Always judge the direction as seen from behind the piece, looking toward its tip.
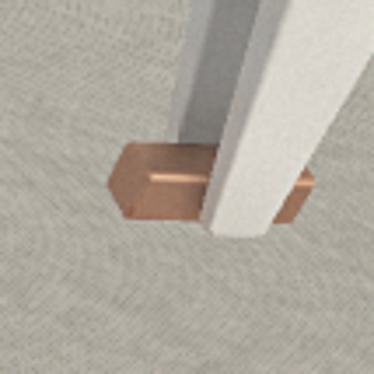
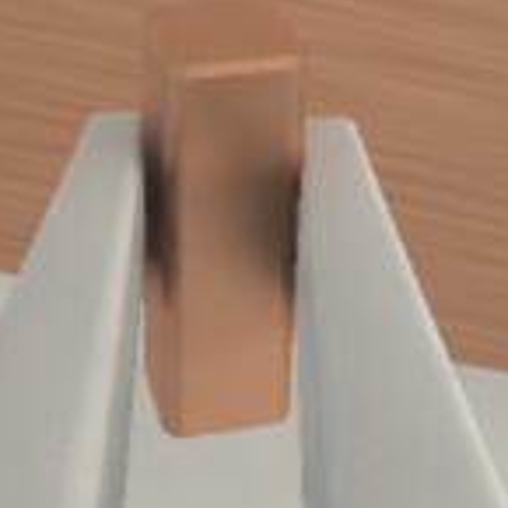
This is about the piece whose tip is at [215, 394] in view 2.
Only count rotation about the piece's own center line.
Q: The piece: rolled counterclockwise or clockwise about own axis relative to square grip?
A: counterclockwise
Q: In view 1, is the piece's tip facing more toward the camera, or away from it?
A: toward
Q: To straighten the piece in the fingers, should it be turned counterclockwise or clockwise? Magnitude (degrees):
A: 14° clockwise
